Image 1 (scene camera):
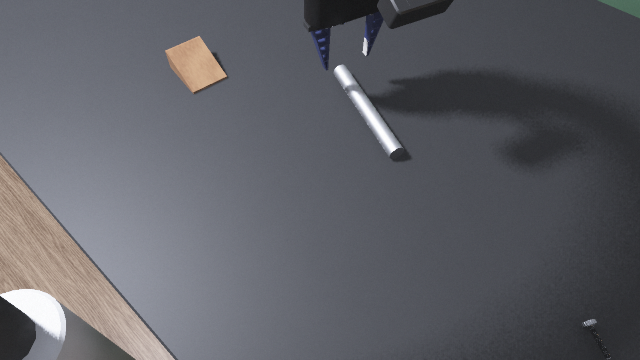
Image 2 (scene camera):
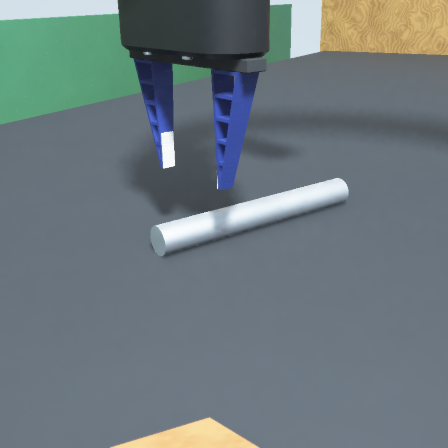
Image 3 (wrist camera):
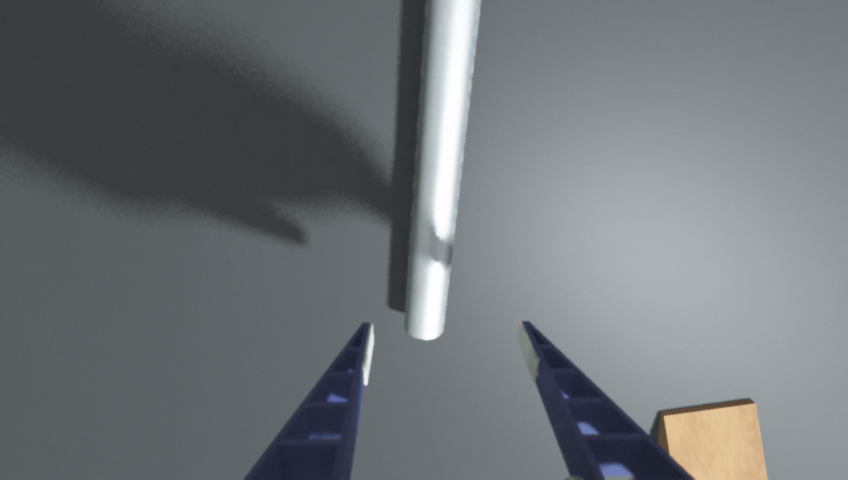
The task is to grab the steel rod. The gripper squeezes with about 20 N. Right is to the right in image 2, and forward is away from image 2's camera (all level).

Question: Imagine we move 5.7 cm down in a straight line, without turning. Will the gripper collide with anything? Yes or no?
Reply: Yes
